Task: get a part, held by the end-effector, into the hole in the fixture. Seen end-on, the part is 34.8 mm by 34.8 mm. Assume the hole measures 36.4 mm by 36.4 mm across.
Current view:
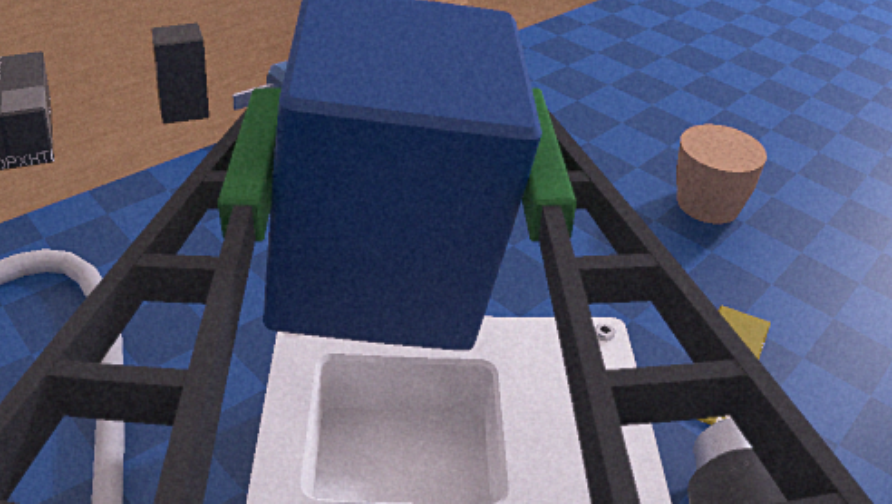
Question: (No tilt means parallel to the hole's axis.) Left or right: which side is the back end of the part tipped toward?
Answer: Right
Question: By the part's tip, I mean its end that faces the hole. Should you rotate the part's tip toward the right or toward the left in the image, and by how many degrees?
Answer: Toward the right, 6.4°
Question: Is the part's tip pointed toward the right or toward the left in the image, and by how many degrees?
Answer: Toward the left, 6.4°
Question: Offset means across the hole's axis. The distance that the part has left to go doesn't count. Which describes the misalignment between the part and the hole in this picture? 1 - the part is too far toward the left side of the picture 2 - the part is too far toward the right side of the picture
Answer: 1
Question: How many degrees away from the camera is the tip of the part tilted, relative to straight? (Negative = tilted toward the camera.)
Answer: 4.9°
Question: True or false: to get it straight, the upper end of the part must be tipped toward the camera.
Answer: False
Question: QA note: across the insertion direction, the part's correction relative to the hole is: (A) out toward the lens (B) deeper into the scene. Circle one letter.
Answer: A
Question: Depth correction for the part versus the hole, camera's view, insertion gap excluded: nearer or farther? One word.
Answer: nearer
